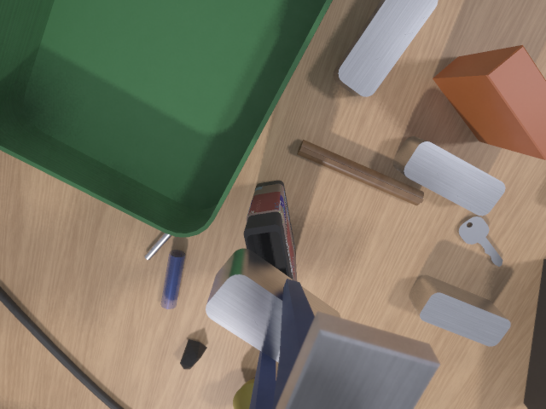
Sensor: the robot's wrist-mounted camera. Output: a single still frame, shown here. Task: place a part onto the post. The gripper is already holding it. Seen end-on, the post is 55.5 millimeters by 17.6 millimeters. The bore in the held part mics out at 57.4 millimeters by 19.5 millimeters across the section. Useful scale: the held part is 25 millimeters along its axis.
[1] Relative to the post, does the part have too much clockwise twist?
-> No.
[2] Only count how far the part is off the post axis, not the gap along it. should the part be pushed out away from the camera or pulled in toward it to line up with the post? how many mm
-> pulled in toward the camera, 5 mm
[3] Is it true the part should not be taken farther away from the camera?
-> Yes
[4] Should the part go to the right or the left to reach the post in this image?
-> The left
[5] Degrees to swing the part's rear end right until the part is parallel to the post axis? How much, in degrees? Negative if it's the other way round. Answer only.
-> -2
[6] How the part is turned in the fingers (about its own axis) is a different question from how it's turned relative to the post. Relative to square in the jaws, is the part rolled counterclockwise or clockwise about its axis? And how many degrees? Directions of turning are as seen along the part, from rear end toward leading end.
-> Clockwise, 20 deg
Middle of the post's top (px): (271, 279)
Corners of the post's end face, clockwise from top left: (242, 229), (279, 223), (298, 324), (264, 329)
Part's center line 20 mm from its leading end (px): (280, 325)
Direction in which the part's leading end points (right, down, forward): [-0.01, -0.31, 0.95]
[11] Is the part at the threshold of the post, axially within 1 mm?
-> No
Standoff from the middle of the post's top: 10 mm
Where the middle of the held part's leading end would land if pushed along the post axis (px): (279, 288)
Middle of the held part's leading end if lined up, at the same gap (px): (270, 289)
